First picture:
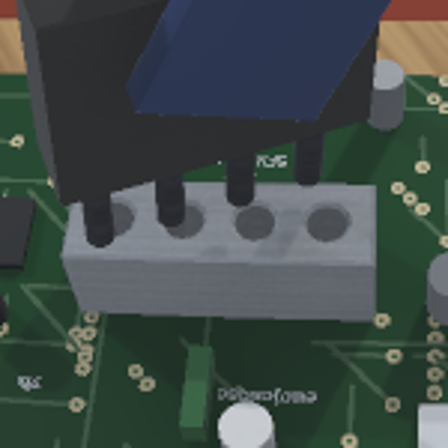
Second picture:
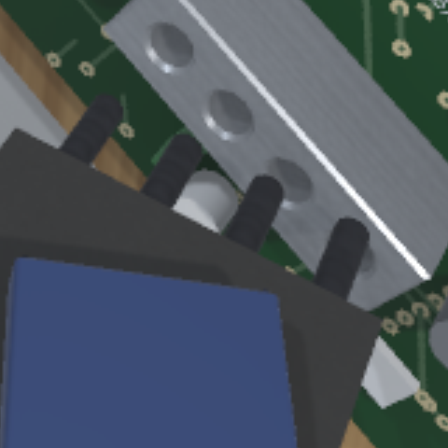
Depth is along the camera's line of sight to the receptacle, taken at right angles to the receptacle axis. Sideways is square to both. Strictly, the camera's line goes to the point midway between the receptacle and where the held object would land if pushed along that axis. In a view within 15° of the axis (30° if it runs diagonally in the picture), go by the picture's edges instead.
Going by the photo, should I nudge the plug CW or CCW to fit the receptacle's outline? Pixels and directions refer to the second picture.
Nudge it 26° CW.

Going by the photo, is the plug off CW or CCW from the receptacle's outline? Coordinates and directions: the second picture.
It's off 26° CCW.

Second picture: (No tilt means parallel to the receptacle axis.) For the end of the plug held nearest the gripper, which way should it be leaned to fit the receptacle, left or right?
left

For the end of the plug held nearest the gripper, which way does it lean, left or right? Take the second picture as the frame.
right

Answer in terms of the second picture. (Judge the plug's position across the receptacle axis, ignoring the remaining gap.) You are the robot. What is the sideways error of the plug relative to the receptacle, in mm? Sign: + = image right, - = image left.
-1.1 mm

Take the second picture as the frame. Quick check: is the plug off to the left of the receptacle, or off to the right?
It's off to the left.

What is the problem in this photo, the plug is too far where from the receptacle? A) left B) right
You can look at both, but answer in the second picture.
A

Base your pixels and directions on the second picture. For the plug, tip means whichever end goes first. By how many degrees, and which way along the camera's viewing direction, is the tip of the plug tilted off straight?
4° away from the camera
